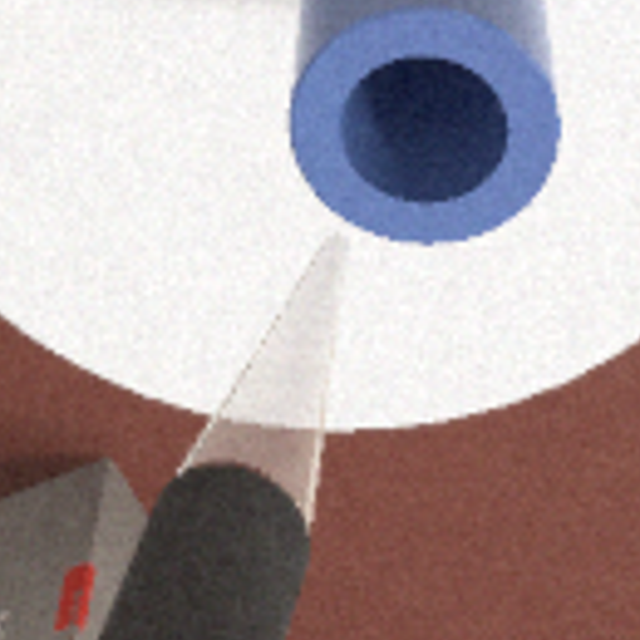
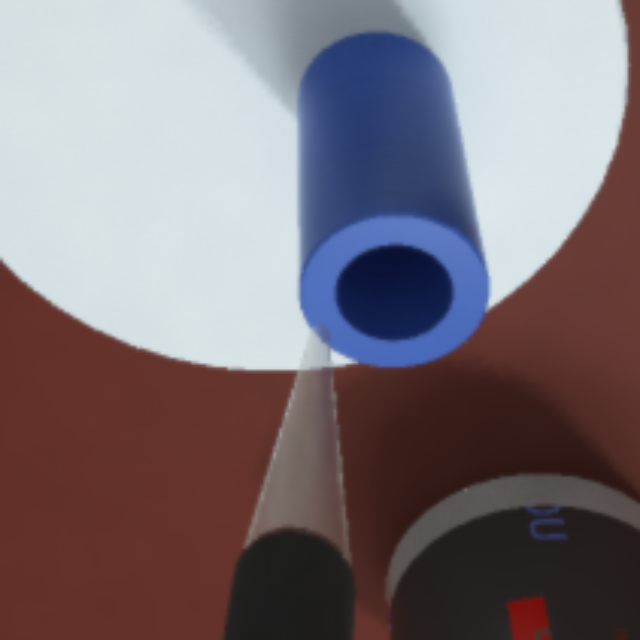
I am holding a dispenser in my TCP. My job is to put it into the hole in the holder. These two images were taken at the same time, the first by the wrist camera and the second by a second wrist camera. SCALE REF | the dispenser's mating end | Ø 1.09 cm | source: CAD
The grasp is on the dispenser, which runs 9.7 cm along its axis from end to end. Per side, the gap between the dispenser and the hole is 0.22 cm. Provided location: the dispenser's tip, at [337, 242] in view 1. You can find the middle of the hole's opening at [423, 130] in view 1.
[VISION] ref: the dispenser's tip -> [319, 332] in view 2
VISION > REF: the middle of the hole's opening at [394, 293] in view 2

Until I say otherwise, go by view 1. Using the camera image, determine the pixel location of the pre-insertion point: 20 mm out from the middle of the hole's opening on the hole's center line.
[425, 258]

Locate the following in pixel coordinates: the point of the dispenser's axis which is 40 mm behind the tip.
[228, 542]

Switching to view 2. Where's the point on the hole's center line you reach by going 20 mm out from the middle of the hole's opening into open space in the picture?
[406, 416]

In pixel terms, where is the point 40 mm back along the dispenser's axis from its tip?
[293, 591]

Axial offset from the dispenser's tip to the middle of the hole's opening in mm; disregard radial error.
9 mm

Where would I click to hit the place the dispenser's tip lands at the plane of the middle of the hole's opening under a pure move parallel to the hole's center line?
[318, 282]

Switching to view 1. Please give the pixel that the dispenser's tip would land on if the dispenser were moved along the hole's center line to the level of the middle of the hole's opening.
[340, 188]

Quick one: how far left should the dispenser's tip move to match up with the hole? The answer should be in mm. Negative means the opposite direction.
-7

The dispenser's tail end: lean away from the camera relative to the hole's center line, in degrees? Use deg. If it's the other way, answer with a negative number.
-2

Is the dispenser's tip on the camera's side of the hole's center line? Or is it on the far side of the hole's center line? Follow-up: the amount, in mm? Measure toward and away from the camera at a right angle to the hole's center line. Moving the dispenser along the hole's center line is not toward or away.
far side, 6 mm

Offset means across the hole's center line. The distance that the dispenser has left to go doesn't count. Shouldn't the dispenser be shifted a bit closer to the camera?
Yes

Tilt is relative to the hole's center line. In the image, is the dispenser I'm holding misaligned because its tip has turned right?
Yes

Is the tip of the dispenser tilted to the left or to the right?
The tip is tilted to the right.

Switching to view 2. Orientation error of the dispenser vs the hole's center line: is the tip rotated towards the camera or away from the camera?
away

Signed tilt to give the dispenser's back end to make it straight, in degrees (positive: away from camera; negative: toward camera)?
+9°
